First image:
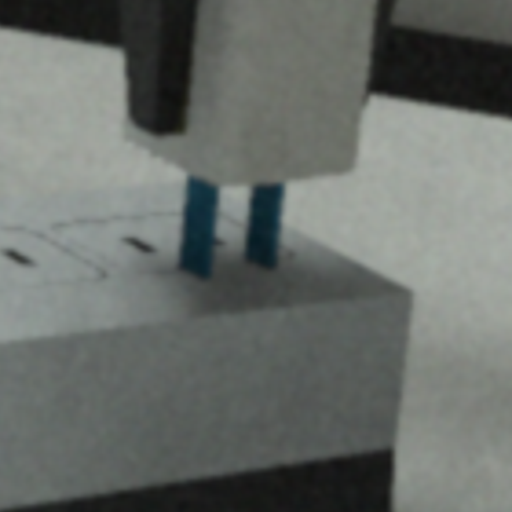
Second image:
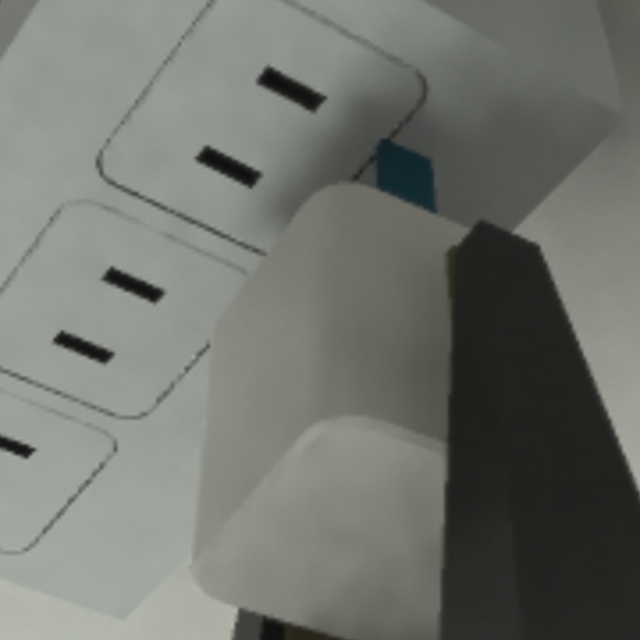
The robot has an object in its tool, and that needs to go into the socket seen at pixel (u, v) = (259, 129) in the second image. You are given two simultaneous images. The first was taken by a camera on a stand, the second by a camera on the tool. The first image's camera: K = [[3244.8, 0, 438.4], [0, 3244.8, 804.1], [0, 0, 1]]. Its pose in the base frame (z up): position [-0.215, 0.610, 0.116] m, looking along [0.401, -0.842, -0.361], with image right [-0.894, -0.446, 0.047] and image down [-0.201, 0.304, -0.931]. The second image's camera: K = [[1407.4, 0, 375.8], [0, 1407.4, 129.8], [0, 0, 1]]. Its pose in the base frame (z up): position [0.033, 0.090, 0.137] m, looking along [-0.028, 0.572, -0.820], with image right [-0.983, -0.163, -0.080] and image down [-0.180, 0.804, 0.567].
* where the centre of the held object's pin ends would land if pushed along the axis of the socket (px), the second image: (373, 188)
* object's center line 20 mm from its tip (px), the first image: (240, 141)
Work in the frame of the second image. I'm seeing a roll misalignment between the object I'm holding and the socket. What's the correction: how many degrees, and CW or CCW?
4° CW
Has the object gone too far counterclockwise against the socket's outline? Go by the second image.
Yes
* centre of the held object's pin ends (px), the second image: (373, 189)
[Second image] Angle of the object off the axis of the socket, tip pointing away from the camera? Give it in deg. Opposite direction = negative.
0
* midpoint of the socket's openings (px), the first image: (173, 241)
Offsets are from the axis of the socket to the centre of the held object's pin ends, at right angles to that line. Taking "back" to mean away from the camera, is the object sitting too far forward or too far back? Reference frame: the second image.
too far back
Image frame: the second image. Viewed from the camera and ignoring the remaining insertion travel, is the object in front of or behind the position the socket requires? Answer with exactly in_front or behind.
behind
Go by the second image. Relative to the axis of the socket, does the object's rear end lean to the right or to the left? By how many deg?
1° right
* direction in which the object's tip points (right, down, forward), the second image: [-0.03, -0.63, 0.78]
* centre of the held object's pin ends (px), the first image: (227, 269)
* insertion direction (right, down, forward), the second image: [-0.02, -0.62, 0.78]
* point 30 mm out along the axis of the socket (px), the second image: (244, 335)
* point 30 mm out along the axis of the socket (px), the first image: (190, 49)
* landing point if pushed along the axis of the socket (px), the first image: (227, 271)
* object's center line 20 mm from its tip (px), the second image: (379, 322)
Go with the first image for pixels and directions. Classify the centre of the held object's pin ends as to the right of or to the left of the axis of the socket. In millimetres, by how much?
8.6 mm right
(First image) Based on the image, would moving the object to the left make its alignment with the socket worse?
No
